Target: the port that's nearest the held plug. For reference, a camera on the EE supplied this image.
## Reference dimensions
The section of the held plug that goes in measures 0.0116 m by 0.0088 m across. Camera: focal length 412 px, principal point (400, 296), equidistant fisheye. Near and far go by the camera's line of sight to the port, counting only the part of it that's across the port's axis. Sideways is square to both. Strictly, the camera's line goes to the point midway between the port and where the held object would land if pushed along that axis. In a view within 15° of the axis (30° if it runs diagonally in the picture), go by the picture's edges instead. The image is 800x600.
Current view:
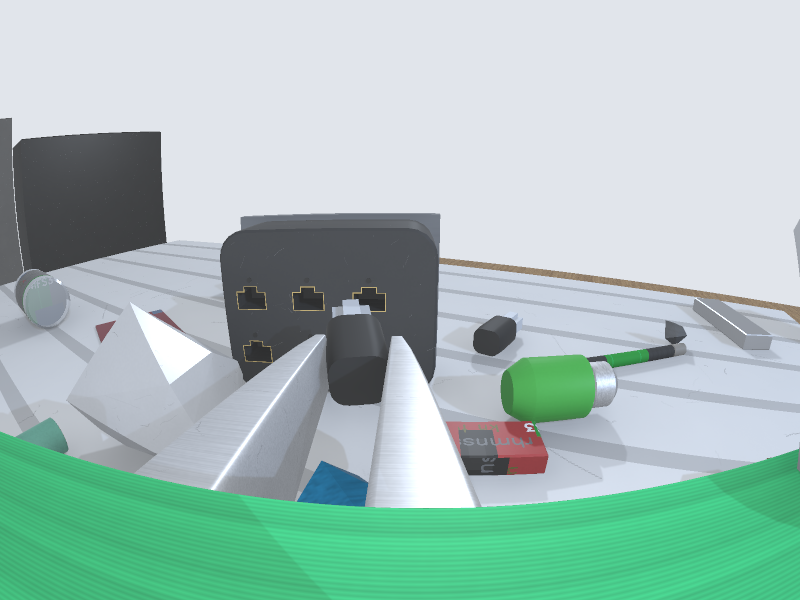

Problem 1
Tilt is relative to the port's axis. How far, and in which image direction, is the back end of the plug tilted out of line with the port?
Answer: 12° to the right
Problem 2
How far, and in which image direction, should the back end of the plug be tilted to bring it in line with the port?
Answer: 12° to the left
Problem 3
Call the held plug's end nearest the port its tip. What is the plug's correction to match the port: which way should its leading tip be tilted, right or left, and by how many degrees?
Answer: Right, 12 degrees
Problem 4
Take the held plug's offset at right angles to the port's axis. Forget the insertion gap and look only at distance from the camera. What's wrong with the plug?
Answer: Too close to the camera.
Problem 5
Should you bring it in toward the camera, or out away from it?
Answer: Out away from it
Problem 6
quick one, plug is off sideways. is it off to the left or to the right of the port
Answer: to the left
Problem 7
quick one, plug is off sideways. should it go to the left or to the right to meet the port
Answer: to the right
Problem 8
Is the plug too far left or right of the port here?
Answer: left
